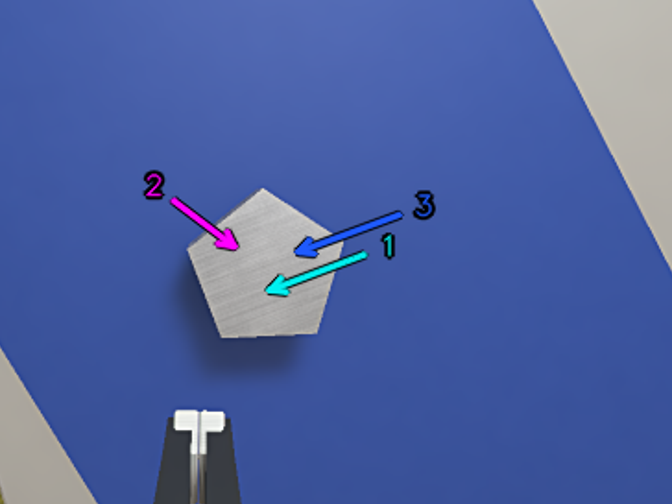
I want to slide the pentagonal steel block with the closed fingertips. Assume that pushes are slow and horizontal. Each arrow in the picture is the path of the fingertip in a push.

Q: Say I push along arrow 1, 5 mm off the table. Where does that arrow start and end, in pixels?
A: From [364, 254] to [269, 290]

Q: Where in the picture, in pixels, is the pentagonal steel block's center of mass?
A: [262, 266]

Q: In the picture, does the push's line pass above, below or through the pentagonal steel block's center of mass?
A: Below it

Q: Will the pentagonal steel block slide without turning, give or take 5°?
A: No
